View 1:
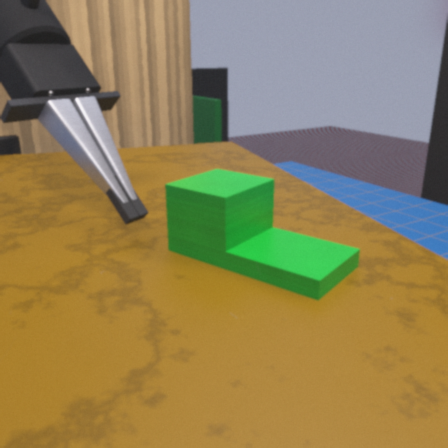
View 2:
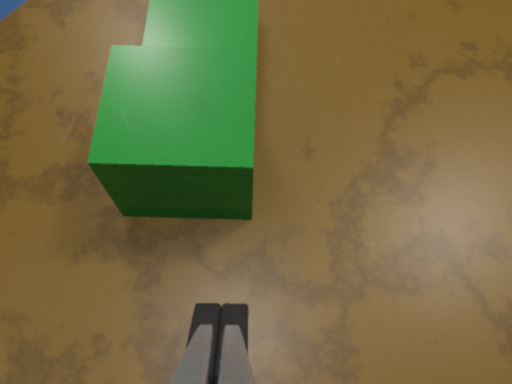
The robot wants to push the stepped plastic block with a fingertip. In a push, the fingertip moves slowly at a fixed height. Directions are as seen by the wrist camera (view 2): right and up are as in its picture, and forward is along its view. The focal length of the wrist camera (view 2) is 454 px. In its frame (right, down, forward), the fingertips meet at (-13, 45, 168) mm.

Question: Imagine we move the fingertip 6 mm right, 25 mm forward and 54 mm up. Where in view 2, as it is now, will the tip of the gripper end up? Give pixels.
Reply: (241, 170)

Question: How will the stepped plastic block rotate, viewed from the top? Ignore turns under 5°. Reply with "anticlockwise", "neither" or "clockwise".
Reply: anticlockwise
